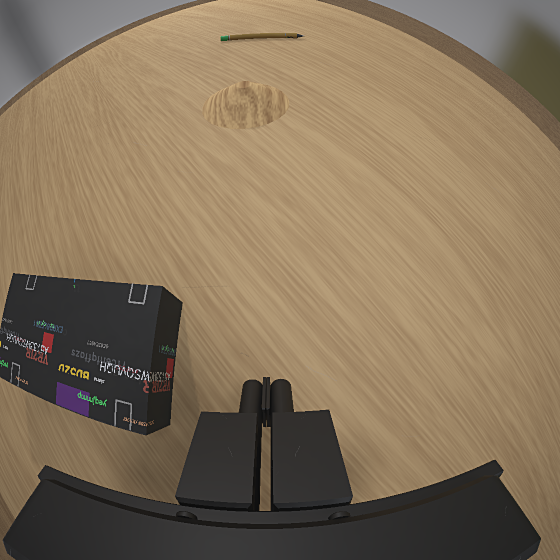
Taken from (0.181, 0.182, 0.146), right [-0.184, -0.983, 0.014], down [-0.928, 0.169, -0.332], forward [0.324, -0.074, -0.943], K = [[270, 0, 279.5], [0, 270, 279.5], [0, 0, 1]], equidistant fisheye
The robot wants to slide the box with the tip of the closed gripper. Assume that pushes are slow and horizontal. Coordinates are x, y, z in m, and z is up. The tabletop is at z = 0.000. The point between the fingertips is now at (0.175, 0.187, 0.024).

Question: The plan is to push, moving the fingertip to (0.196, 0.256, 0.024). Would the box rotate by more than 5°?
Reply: No
